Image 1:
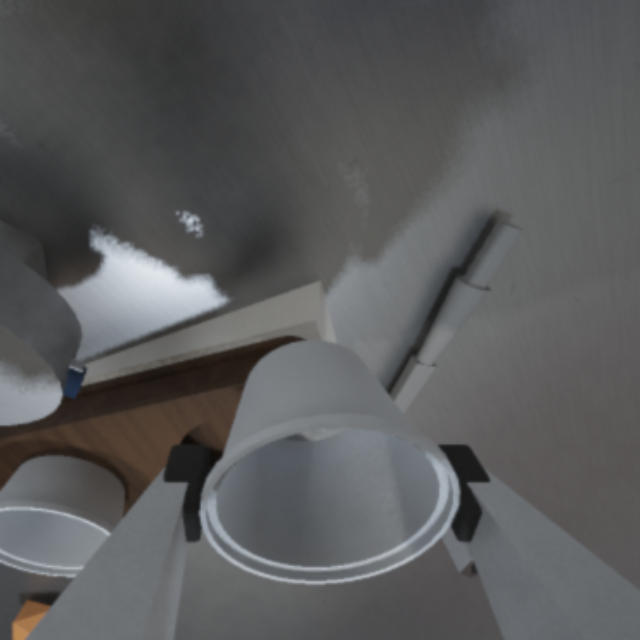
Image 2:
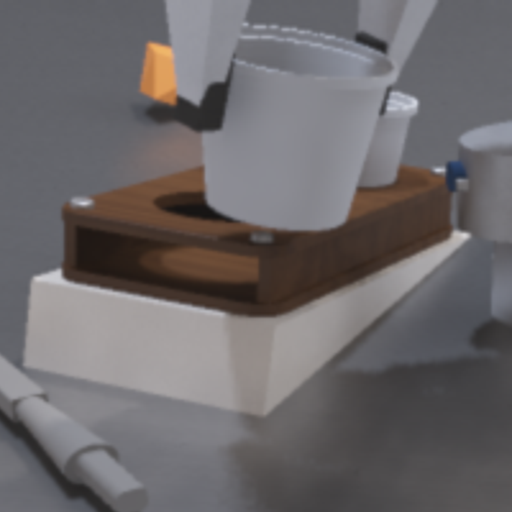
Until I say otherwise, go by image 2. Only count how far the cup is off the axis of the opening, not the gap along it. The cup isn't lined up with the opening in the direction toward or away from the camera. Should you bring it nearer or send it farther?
Farther
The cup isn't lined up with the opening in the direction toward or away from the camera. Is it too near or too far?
Too near
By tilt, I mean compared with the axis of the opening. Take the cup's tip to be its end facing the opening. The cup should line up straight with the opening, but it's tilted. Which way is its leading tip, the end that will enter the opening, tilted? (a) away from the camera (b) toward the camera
a
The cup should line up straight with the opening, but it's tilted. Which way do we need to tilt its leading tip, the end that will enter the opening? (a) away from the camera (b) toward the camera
b
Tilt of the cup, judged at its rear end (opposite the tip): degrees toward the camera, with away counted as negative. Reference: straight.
5°
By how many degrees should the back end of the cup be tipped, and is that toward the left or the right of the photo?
4°, toward the left.
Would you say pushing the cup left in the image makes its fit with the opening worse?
No
